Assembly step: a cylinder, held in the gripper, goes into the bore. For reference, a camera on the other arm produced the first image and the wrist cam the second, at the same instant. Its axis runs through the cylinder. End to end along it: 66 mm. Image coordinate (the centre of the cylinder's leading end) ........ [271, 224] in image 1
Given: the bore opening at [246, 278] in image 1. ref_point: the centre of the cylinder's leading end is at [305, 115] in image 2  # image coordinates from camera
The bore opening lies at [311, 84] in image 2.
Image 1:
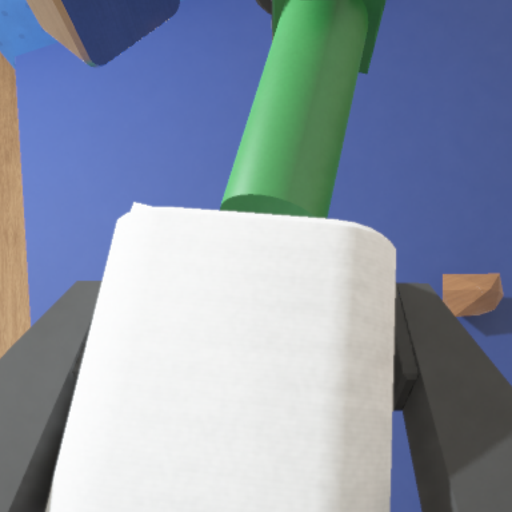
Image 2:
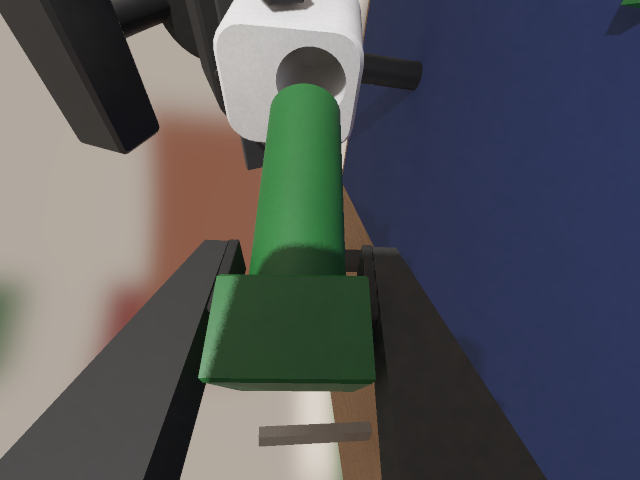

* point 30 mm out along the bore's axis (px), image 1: [266, 131]
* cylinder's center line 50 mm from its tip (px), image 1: [324, 24]
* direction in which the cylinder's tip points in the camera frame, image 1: [-0.22, 0.92, -0.33]
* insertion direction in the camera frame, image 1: [-0.10, 0.95, -0.30]
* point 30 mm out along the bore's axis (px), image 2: [302, 154]
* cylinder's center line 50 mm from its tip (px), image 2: [297, 294]
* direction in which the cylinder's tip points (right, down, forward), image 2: [0.01, -0.88, 0.48]
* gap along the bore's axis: 10.1 mm
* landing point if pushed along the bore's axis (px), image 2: [307, 95]
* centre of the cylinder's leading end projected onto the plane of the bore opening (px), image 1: [264, 278]
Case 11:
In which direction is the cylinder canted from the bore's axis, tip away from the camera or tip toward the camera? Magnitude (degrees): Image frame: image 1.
toward, 2 degrees
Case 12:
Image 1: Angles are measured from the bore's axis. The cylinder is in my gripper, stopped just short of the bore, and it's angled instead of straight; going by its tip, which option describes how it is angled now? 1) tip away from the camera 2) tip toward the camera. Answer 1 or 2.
2
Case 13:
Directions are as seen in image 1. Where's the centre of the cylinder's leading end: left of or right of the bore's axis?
right
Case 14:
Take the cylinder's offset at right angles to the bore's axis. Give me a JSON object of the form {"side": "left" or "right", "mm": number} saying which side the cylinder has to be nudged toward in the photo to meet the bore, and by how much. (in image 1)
{"side": "left", "mm": 3.1}
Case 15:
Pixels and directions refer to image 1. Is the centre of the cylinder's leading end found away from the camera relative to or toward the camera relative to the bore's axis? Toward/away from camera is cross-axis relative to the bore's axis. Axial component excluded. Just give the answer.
toward
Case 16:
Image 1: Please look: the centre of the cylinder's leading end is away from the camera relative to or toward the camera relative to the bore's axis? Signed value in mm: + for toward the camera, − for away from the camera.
1.2
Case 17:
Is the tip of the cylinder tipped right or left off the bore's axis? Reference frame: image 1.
left
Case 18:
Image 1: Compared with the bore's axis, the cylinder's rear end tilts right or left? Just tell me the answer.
right
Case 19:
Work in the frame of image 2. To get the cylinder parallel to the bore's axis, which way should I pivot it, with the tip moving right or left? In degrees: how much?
right, 3 degrees
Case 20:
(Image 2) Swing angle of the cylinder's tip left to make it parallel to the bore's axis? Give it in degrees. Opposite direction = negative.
-3
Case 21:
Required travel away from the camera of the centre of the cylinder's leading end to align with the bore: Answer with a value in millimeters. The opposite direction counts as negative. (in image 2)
-3.3
